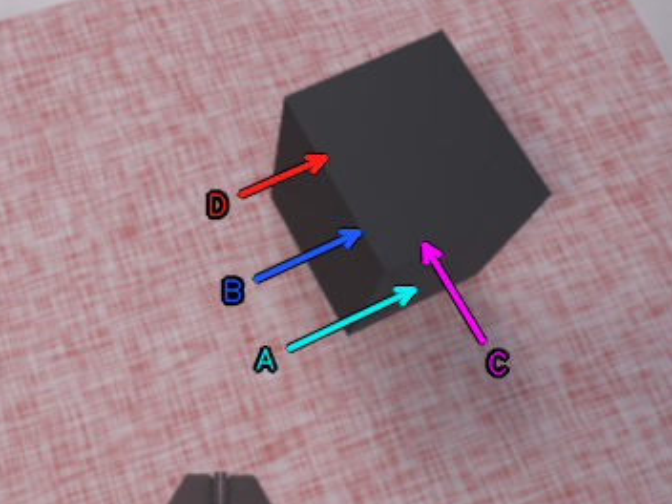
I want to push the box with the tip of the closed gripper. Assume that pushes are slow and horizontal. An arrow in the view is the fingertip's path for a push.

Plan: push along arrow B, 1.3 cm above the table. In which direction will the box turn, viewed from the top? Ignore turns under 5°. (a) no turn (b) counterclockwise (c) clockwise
a
